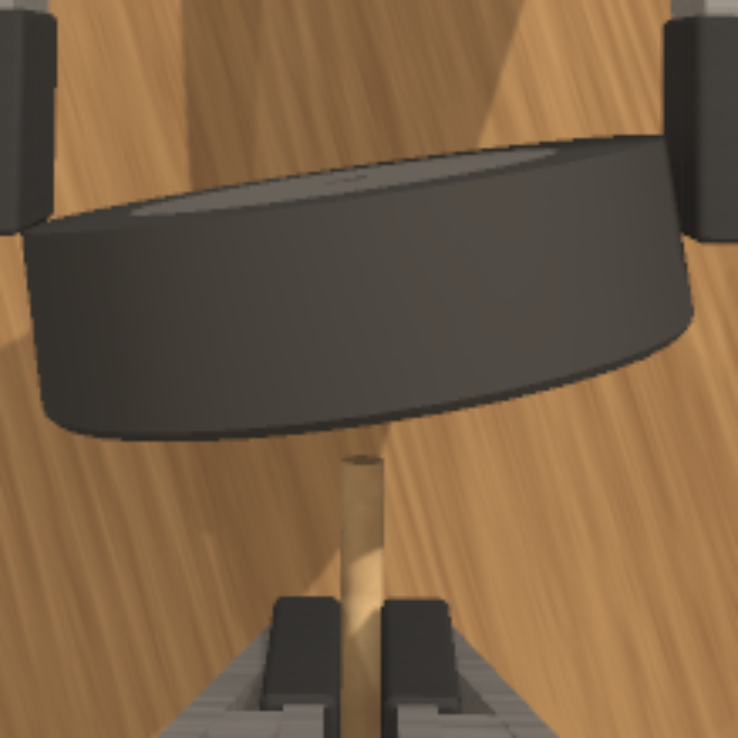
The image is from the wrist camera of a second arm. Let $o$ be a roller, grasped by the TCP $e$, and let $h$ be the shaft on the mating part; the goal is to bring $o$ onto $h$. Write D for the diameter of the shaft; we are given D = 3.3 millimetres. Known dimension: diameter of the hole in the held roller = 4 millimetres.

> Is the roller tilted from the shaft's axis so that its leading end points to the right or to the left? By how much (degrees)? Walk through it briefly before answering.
Leading end at (369, 361)
10 mm back along its center line: (351, 234)
If it were straight, that would be at (370, 233)
The difference has a component of 19.3 px to the left
At about 12.61 px/mm, that's 19.3 / 12.61 = 1.5 mm
Its tail end leans asin(1.5 / 10) = 9° that way, so its leading end points to the right
So: right, 9°
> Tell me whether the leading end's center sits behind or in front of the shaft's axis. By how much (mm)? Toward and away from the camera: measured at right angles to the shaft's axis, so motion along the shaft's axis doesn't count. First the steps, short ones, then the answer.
Leading end at (369, 361), shaft at (362, 460)
Gap along the axis ≈ 7.4 mm
Pushed straight on, it lands at (368, 457)
Its miss has a component of 2.5 px away from the viewer
Scale that way ≈ 2.82 px/mm
Offset = 2.5 / 2.82 = 0.9 mm
So: behind, 0.9 mm
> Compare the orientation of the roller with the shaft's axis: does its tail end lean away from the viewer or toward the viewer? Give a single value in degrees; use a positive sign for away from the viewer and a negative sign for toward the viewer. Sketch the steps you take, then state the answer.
If it were straight, the roller would be seen about 81° from end-on
It's seen about 81° from end-on
Its tail end leans 81 - 81 = 0°
So: 0
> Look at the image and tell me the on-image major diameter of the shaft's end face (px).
42 px
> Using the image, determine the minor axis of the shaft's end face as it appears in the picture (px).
9 px
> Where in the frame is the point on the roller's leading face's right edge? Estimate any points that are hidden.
(689, 315)
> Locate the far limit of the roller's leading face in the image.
(369, 317)
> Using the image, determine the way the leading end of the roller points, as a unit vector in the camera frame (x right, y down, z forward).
[0.14, 0.98, -0.10]
